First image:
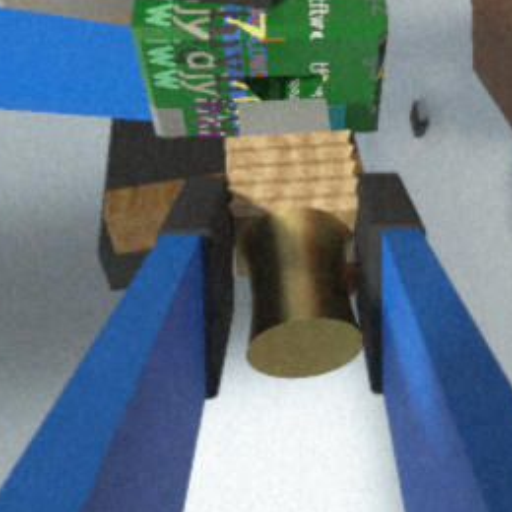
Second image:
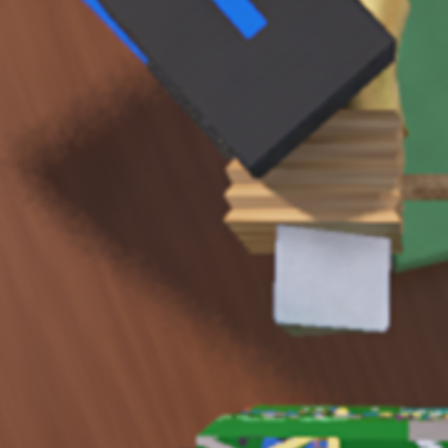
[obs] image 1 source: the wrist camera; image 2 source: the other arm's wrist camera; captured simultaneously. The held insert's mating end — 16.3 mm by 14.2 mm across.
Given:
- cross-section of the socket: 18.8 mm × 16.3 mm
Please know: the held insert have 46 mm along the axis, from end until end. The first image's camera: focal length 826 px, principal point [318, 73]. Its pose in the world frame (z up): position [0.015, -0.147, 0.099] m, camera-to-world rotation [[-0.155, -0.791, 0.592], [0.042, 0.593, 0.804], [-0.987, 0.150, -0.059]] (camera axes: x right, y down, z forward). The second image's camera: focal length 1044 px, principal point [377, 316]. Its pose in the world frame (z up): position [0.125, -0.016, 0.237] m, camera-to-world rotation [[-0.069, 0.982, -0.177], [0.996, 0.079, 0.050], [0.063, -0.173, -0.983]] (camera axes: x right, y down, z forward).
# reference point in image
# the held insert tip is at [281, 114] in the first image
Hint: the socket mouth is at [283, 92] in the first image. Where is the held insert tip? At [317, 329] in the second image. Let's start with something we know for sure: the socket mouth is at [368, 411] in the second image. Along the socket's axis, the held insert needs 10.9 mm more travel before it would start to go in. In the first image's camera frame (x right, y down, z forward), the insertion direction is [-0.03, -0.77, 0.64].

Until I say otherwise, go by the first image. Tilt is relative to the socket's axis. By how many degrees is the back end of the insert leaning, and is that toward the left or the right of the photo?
5°, toward the right.
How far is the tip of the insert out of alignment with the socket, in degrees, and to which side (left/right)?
5 degrees, left
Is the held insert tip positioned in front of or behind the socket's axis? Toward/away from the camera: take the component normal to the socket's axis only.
in front
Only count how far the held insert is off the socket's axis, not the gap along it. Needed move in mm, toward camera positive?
-7 mm
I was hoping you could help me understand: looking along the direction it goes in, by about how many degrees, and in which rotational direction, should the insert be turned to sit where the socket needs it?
3° counterclockwise
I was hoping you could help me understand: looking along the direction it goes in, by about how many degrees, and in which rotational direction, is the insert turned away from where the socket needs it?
3° clockwise
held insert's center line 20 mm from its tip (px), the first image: [290, 206]
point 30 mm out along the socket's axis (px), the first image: [284, 222]
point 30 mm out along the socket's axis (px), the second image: [372, 190]
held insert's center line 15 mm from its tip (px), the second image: [320, 220]
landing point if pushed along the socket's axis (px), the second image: [316, 411]
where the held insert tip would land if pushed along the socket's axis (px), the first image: [281, 70]
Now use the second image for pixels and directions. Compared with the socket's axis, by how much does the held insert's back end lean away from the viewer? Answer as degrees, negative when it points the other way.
5
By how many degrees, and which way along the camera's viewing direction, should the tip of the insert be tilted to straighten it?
5° away from the camera
